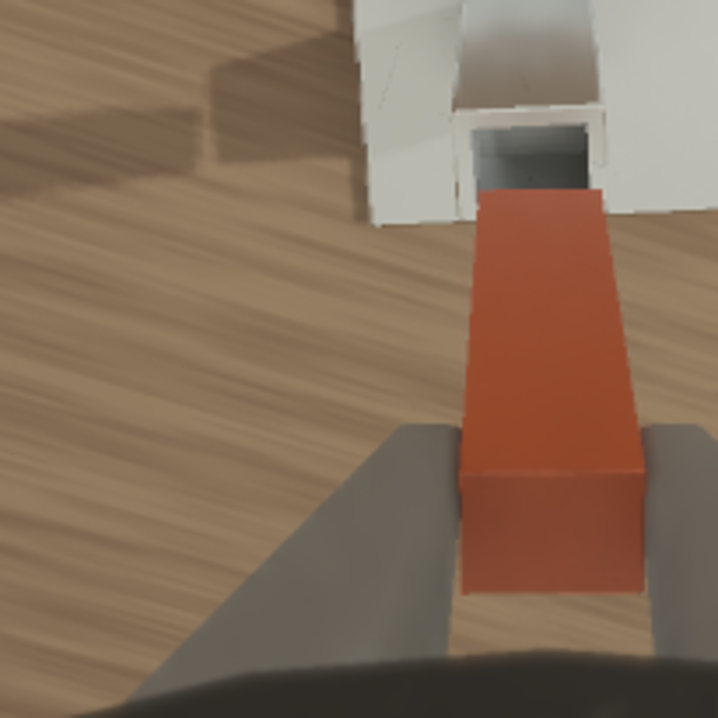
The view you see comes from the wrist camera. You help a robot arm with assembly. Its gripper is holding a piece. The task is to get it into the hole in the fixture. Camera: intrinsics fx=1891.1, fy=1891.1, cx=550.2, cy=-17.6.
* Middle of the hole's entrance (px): (530, 164)
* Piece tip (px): (540, 231)
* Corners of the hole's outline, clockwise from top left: (470, 128), (587, 123), (590, 199), (475, 205)
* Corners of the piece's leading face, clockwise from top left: (478, 189), (601, 188), (601, 272), (479, 273)
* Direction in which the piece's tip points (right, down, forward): [-0.02, -0.18, 0.98]
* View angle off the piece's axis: 18°
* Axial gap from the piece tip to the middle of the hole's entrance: 23.0 mm
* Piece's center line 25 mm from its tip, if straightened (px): (541, 338)
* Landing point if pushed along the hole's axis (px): (538, 151)
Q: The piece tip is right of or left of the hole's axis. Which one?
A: Right
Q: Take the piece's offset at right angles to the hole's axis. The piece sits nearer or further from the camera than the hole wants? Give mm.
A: Nearer, 1.9 mm.
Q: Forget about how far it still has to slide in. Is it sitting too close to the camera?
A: Yes
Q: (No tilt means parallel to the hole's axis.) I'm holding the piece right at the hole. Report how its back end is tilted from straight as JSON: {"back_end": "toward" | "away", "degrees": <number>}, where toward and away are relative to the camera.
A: {"back_end": "toward", "degrees": 8}
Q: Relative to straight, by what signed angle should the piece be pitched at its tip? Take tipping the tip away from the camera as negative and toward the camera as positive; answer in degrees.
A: +8°
